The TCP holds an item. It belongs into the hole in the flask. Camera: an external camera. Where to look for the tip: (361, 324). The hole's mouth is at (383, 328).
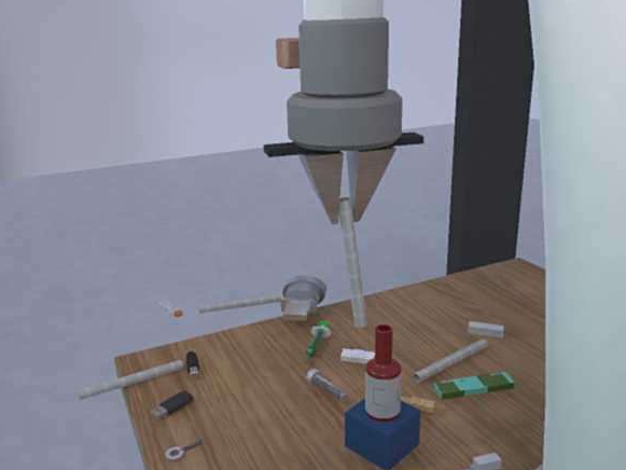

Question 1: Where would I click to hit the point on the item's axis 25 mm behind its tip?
(357, 298)

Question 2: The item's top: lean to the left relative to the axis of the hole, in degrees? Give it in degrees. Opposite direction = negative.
7

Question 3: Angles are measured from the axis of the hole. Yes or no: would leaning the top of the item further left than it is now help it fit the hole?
no

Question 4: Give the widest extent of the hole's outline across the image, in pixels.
13

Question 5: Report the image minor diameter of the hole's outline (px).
6

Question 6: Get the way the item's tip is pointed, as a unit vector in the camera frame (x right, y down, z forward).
[0.16, 0.91, 0.38]

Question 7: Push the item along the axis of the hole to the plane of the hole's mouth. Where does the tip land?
(361, 327)
